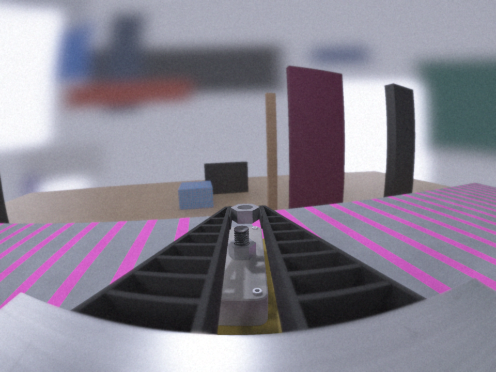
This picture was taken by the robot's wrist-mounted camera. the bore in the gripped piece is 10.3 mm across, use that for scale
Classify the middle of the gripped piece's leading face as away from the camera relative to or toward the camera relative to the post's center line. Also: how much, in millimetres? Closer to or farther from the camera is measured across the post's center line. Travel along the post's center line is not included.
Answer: Away, 4 mm

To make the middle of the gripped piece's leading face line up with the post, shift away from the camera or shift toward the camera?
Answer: Toward

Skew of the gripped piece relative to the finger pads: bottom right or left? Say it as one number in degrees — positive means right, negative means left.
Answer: 0

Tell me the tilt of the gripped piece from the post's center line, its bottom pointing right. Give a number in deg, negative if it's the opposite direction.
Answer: 0

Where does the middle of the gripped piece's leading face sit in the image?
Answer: (245, 219)

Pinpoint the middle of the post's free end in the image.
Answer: (241, 228)

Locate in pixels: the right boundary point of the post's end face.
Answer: (248, 227)

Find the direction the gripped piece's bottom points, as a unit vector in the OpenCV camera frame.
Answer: [0.03, 0.98, 0.19]

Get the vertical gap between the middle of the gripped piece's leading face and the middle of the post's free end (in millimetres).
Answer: 4 mm

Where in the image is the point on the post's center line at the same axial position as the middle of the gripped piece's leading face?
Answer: (241, 221)

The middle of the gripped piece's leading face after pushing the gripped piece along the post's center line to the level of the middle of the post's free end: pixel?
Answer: (245, 225)

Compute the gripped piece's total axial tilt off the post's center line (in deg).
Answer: 0 degrees
